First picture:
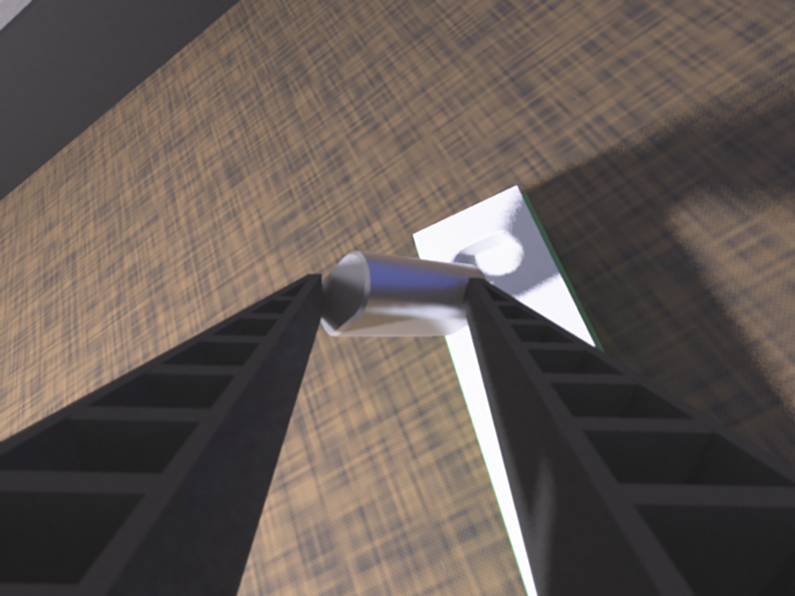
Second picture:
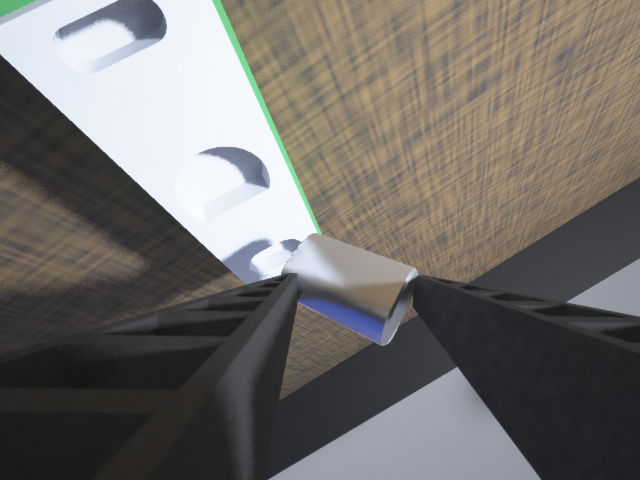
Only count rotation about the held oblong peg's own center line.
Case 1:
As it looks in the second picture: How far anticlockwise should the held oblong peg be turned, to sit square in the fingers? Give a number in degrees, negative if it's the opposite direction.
-24

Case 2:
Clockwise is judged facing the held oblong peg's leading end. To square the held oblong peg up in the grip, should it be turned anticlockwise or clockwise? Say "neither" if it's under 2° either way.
anticlockwise

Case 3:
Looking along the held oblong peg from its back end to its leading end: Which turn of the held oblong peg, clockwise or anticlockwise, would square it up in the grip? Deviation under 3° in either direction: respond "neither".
clockwise
